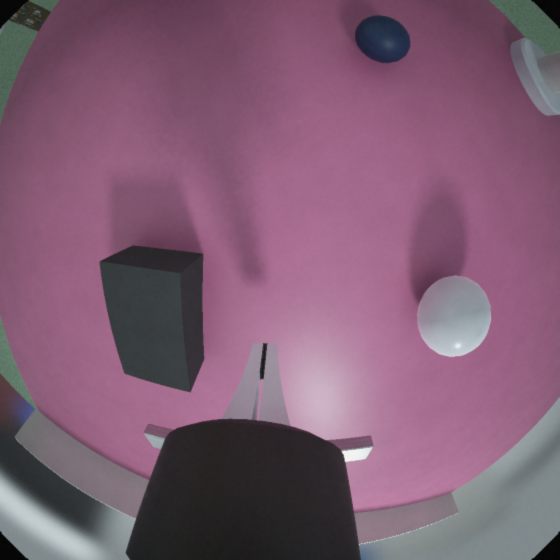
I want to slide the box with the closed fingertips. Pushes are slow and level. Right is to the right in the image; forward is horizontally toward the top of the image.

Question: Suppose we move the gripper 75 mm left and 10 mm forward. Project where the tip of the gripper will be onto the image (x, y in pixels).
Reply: [154, 326]

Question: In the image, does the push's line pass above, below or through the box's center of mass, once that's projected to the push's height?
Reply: Through it

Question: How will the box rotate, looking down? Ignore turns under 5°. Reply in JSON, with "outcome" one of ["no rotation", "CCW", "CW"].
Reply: {"outcome": "no rotation"}
